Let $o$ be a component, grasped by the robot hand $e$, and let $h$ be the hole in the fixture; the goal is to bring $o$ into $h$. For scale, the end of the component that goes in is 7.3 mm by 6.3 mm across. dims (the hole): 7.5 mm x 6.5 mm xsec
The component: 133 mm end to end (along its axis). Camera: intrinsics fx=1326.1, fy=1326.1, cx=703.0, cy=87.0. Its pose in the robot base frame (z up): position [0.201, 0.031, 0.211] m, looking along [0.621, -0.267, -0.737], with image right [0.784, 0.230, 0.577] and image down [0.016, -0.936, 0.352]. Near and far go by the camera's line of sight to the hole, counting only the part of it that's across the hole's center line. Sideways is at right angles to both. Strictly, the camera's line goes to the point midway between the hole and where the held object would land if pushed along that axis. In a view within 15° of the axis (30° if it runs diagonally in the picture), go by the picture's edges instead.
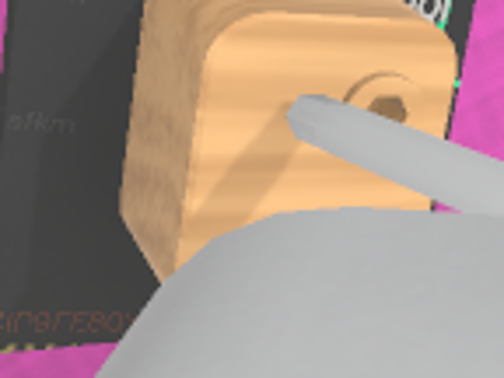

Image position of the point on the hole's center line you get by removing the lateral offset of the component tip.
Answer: x=387, y=118

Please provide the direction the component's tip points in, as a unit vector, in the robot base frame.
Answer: [-0.06, -0.20, -0.98]

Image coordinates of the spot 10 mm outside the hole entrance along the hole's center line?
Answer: x=412, y=141

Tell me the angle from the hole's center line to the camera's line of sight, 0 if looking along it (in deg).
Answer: 32

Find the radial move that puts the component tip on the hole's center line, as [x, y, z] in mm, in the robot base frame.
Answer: [12.2, -0.3, 0.0]

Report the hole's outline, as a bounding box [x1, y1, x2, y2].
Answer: [362, 95, 407, 136]

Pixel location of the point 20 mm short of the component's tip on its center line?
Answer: x=373, y=142

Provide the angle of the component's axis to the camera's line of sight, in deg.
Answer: 27

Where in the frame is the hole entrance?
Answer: x=385, y=116

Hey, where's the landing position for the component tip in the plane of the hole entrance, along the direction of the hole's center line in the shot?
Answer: x=306, y=113

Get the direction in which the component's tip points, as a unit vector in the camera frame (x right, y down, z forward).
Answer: [-0.65, -0.16, 0.74]

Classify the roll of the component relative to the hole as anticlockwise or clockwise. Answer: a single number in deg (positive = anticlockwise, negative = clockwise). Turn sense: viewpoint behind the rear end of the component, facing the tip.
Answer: -3

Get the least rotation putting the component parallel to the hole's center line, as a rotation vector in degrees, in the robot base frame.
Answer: [11, -3, 0]

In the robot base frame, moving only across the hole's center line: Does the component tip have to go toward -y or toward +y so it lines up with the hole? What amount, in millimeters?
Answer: 0 mm

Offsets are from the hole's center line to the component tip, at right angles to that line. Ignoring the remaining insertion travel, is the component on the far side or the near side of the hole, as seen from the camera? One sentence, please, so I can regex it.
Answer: It is on the near side.

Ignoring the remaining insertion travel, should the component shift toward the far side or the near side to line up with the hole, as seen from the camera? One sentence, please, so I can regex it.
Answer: It should shift toward the far side.

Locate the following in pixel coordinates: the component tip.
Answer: x=308, y=115

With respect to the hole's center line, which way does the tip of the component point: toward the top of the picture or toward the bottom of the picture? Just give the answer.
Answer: Down

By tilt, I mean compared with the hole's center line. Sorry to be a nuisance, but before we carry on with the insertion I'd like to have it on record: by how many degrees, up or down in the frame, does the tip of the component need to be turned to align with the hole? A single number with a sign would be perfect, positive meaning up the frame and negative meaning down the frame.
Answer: +11°

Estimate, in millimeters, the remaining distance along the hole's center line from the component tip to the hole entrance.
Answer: 1 mm
